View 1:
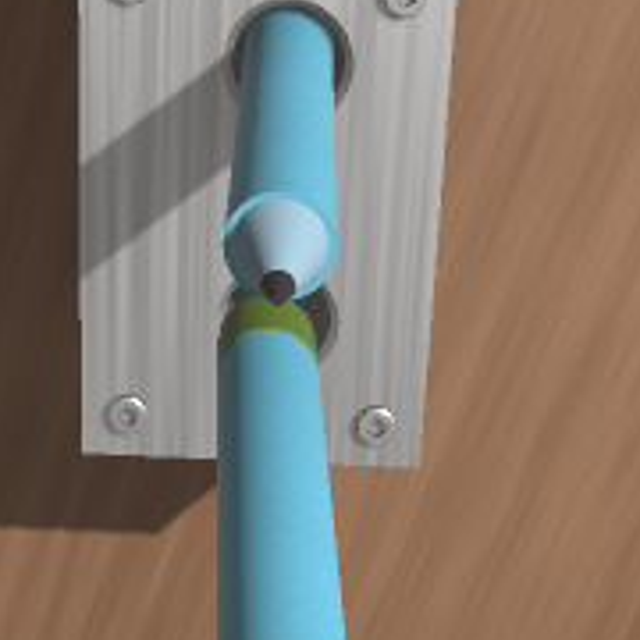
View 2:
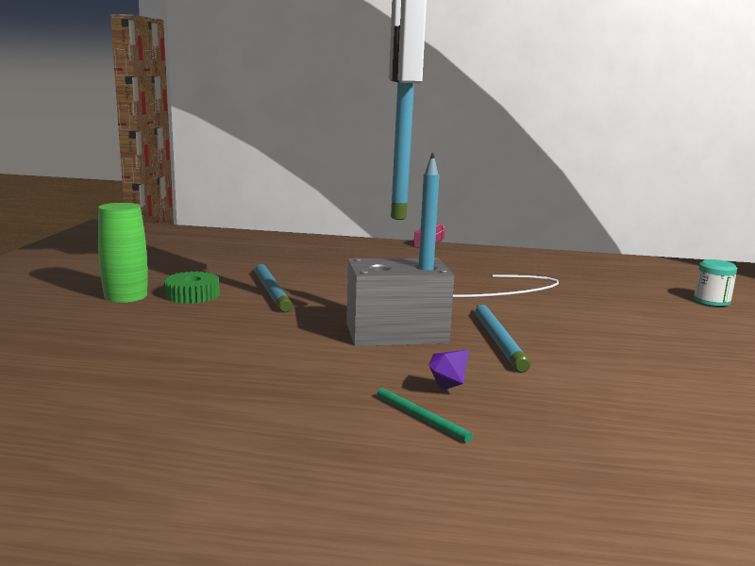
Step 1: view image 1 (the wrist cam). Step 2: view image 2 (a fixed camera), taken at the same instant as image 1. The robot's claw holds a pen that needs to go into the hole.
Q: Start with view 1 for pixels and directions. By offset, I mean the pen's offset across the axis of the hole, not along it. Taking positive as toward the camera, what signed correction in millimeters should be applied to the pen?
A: -10 mm

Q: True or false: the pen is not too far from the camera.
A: True

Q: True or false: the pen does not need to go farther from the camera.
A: False

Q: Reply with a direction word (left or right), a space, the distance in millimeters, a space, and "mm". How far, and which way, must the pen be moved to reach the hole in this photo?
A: right 1 mm

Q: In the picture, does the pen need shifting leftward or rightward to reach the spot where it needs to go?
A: It needs shifting rightward.

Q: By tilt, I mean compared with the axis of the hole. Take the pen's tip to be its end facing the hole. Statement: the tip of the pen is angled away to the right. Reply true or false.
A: false

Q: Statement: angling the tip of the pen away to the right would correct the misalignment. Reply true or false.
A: true

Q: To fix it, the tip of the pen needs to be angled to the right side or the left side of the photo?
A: It needs to be angled to the right side.
